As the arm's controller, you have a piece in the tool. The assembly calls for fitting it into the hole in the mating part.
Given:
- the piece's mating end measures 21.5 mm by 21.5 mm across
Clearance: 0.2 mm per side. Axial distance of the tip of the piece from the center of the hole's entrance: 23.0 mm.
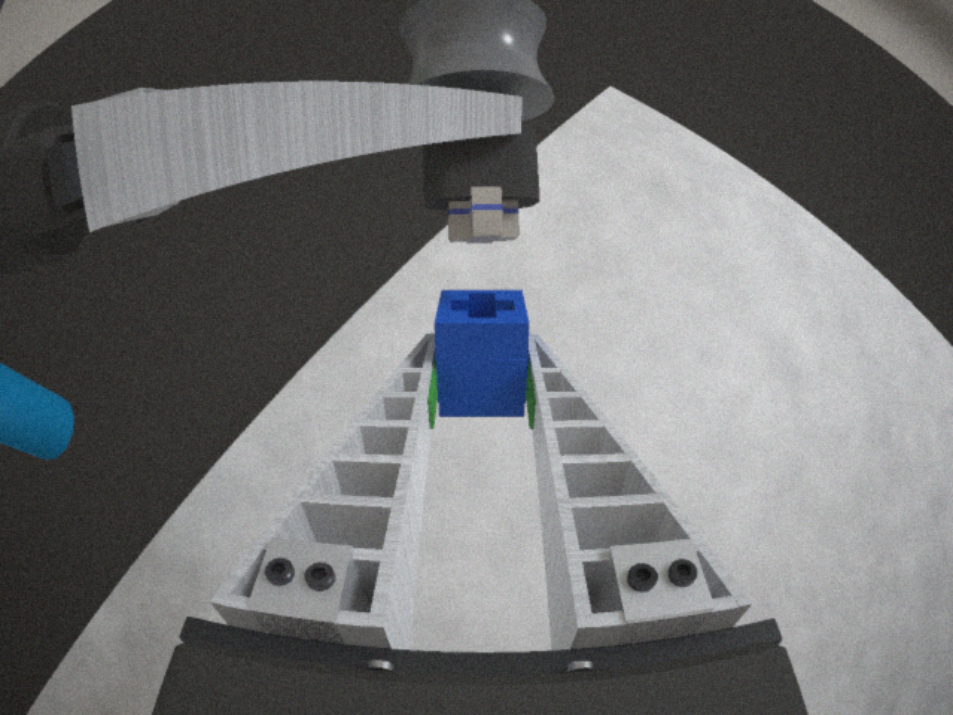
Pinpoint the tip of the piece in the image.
(483, 239)

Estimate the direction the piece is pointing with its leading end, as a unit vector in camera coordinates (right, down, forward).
[0.04, 0.99, 0.13]

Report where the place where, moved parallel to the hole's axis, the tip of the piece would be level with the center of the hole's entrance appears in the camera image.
(483, 306)

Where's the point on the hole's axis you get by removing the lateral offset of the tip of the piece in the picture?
(481, 238)

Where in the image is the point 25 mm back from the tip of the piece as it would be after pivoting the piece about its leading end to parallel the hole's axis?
(483, 161)

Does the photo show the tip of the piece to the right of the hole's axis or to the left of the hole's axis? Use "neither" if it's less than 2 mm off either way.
neither

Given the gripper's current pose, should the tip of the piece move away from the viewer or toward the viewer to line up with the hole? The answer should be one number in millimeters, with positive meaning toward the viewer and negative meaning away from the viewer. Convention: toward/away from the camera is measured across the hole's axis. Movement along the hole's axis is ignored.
-2

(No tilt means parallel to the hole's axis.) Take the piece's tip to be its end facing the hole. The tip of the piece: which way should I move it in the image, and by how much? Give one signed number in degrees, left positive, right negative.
3°

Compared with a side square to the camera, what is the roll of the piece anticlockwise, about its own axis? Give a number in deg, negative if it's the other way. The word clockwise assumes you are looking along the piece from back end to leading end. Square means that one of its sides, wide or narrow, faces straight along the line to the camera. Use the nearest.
8

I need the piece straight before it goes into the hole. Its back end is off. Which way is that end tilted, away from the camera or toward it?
Away from the camera.

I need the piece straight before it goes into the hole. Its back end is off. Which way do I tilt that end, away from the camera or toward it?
Toward the camera.

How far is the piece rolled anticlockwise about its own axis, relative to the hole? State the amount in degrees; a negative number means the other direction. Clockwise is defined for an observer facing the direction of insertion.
8
